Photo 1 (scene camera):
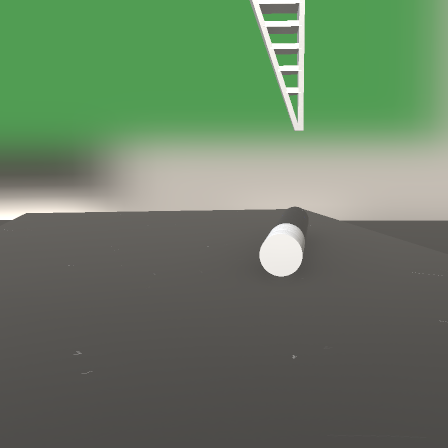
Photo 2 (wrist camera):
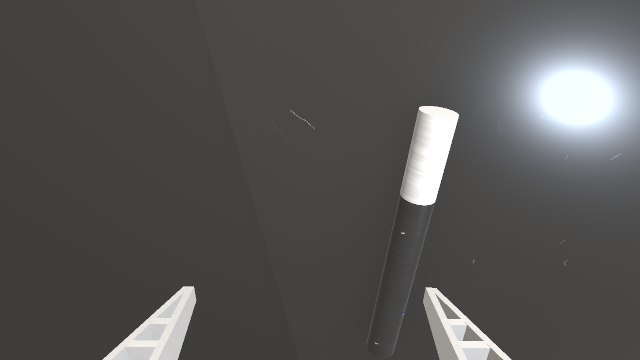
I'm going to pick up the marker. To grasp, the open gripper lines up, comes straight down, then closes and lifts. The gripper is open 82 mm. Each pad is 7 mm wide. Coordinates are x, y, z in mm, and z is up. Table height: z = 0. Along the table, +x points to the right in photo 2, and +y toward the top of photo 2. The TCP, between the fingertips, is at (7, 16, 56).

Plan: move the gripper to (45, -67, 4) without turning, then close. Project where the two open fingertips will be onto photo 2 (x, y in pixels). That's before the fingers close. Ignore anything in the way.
(309, 335) and (449, 336)

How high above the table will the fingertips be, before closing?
4 mm

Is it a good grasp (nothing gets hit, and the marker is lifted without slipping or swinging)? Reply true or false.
true

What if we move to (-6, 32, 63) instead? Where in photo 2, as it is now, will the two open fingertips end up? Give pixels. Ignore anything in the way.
(143, 269) and (398, 271)

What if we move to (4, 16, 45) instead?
(196, 271) and (409, 272)

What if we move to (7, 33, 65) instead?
(179, 273) and (438, 275)

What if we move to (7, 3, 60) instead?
(197, 326) and (422, 327)

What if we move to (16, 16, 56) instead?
(220, 293) and (449, 294)

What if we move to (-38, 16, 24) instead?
(113, 239) and (303, 241)
